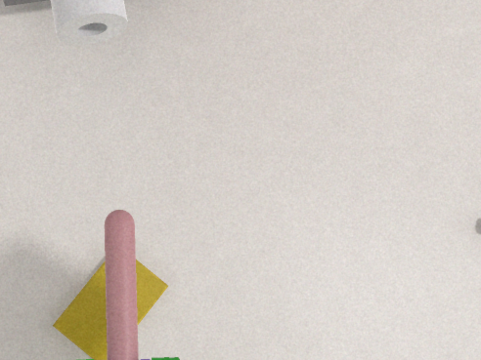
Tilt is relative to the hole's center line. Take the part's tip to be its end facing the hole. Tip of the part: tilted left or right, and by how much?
Right by 8.4°
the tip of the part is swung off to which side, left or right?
right
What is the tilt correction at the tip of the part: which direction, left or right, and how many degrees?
Left, 8.4°
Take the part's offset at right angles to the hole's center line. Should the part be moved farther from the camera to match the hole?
Yes
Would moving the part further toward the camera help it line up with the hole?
No
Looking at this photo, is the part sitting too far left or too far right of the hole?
It's sitting too far left.
